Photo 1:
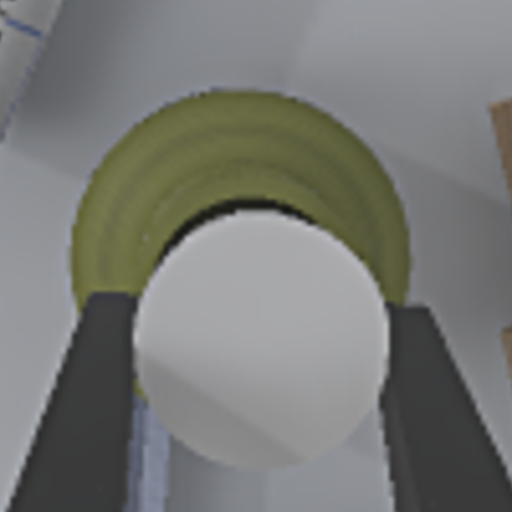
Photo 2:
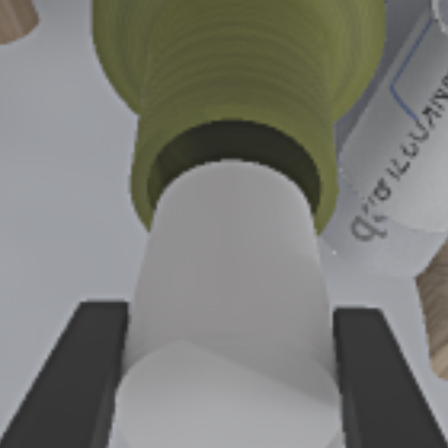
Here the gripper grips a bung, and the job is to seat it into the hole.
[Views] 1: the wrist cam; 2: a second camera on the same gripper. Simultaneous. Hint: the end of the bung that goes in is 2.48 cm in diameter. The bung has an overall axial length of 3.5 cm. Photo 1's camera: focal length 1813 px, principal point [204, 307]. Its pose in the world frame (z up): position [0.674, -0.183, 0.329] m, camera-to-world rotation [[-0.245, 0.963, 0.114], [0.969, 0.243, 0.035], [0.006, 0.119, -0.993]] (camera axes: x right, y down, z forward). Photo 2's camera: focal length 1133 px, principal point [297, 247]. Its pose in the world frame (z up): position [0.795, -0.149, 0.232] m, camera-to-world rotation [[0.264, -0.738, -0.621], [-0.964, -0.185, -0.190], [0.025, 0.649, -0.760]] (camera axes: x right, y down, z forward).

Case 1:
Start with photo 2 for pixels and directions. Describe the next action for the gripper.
It's lined up and straight, so guide it straight in.
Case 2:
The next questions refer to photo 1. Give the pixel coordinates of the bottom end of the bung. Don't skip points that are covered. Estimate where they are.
[251, 304]
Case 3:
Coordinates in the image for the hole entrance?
[249, 296]
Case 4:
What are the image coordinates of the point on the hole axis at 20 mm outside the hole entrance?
[255, 316]
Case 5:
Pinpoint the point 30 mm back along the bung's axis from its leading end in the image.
[260, 337]
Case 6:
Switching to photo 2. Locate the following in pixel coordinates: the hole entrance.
[234, 191]
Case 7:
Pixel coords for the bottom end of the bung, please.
[233, 223]
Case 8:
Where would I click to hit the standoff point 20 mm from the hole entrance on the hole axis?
[231, 284]
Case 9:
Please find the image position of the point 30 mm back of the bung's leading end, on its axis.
[229, 382]
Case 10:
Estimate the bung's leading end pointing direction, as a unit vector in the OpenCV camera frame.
[-0.03, -0.65, 0.76]
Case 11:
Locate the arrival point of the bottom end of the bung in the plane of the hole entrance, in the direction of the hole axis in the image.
[234, 191]
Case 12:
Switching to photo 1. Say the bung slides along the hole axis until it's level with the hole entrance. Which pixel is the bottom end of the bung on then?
[249, 296]
